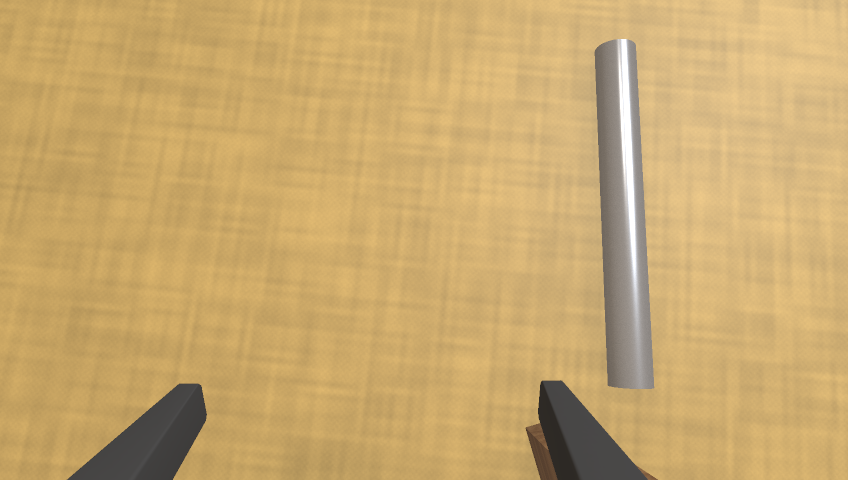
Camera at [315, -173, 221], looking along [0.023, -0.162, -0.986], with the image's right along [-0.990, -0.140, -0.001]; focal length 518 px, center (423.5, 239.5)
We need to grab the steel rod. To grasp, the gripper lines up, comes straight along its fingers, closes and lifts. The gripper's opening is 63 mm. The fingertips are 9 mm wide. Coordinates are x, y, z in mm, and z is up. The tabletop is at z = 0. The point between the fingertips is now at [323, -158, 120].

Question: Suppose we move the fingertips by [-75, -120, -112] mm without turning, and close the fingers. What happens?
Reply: It's held firmly, and lifts cleanly.
